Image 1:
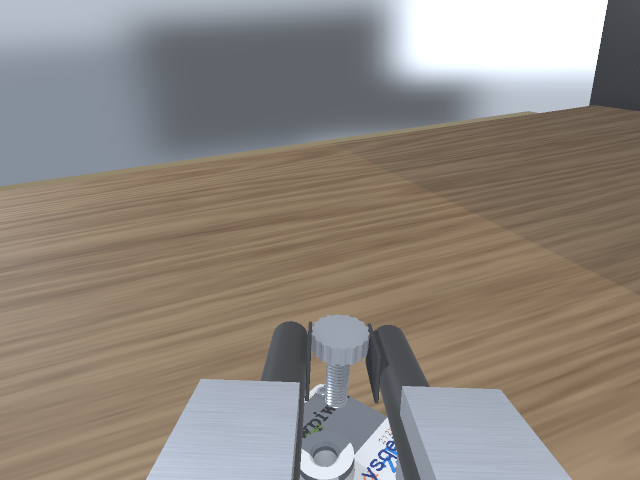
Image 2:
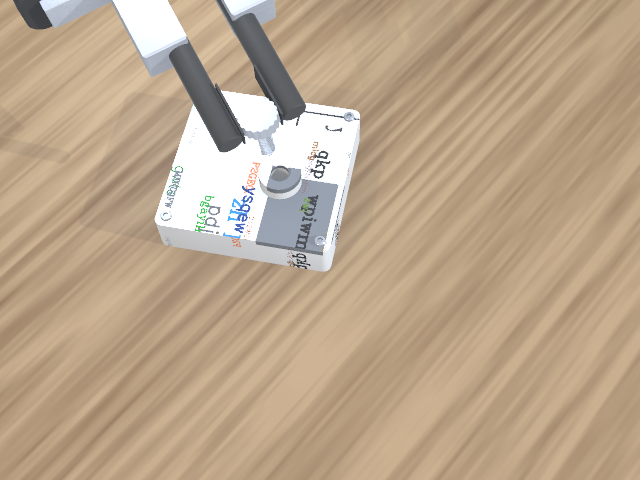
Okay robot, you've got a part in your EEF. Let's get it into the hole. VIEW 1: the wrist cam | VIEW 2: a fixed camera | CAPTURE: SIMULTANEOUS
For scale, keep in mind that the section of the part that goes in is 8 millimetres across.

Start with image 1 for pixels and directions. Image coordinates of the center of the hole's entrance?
(324, 453)

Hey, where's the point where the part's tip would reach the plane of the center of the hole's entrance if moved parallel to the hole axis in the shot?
(338, 450)

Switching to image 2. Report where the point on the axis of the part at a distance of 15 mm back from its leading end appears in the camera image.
(262, 132)

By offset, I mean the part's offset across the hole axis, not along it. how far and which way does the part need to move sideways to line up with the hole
4 mm right

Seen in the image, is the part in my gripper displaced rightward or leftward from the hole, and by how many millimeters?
Leftward, 4 mm

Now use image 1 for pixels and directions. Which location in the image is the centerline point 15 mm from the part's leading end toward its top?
(338, 366)

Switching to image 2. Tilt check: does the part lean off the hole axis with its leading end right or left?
right

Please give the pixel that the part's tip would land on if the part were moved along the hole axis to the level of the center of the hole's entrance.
(271, 177)

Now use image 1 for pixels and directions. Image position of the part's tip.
(335, 400)

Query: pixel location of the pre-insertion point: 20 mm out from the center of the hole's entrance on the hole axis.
(322, 413)

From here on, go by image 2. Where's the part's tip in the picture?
(267, 149)

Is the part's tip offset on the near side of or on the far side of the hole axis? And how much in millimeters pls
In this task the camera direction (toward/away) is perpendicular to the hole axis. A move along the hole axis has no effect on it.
3 mm to the near side

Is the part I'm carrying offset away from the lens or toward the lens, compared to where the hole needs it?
It's offset toward the lens.

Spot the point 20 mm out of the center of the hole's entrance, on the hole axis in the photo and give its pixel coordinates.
(276, 148)

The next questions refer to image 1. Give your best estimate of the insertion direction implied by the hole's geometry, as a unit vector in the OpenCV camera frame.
[0.06, 0.91, 0.42]

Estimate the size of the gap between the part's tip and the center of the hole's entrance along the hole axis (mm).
24

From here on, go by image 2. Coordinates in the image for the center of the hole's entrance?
(279, 171)
